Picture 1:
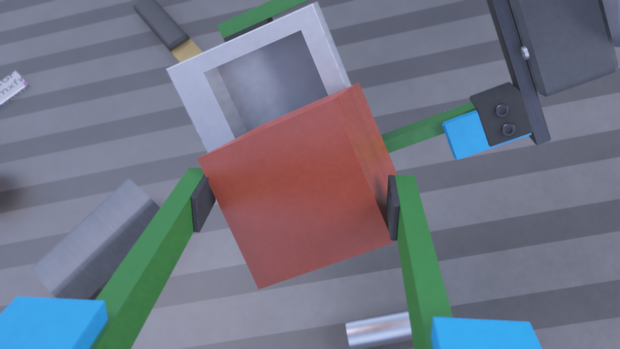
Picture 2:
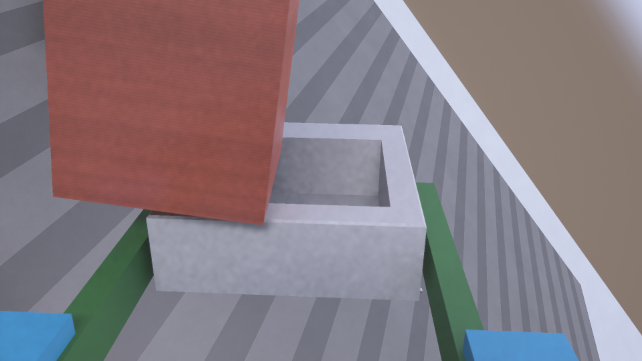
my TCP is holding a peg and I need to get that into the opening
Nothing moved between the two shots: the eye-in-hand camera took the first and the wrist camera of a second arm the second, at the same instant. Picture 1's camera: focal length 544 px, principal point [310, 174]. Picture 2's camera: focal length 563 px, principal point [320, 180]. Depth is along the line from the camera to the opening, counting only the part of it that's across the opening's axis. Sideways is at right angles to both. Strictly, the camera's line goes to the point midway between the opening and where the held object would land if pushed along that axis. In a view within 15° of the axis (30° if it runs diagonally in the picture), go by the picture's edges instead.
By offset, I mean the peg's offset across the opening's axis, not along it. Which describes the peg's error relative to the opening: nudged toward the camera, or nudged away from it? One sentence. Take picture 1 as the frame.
It's nudged away from the camera.
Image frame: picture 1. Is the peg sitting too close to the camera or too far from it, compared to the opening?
Too far
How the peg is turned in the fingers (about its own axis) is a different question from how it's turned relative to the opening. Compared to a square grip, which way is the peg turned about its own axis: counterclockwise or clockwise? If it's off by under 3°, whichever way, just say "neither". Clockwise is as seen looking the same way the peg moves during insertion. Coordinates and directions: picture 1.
counterclockwise
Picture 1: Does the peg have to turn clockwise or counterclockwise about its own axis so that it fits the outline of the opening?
clockwise
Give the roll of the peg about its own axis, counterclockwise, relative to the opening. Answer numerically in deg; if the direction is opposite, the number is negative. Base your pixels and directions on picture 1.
2
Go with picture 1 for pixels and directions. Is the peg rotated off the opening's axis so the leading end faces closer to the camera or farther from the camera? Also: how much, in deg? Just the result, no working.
4° farther
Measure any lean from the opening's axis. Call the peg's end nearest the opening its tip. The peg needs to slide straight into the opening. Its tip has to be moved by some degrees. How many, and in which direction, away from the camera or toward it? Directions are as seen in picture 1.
4 degrees, toward the camera.
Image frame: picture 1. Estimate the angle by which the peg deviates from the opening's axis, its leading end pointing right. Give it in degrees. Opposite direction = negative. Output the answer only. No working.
7
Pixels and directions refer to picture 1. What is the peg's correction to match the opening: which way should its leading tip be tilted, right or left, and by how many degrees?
Left, 7 degrees
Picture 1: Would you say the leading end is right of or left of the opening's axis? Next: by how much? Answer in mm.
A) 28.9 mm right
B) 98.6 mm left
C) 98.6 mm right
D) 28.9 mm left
A
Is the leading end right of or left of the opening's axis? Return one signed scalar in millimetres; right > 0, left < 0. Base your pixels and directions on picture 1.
28.9
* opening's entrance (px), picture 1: [273, 101]
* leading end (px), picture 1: [330, 152]
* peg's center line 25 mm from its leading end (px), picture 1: [320, 166]
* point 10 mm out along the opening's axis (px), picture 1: [269, 107]
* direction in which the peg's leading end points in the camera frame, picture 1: [0.18, -0.23, 0.96]
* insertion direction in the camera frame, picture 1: [0.11, -0.34, 0.93]
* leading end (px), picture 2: [184, 171]
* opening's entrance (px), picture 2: [302, 166]
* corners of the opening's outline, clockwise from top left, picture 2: [236, 135], [381, 139], [390, 207], [201, 201]
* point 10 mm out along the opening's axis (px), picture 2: [302, 129]
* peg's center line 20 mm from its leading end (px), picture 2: [188, 86]
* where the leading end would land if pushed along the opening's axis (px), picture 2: [185, 186]
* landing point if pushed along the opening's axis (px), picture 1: [331, 149]
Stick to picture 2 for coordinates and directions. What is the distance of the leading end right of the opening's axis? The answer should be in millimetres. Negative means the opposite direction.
-28.5
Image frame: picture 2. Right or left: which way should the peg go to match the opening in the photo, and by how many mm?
Right, 28.5 mm
